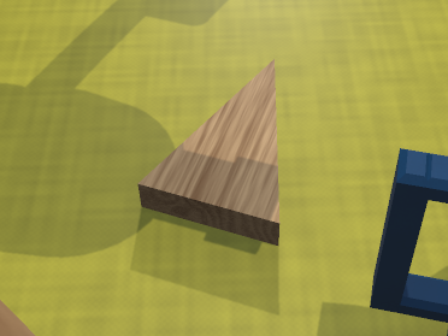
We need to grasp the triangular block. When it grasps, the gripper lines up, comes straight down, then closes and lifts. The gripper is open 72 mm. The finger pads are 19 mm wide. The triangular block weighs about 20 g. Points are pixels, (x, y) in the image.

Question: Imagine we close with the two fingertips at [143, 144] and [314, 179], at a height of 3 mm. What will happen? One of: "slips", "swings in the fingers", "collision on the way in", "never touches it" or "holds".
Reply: holds
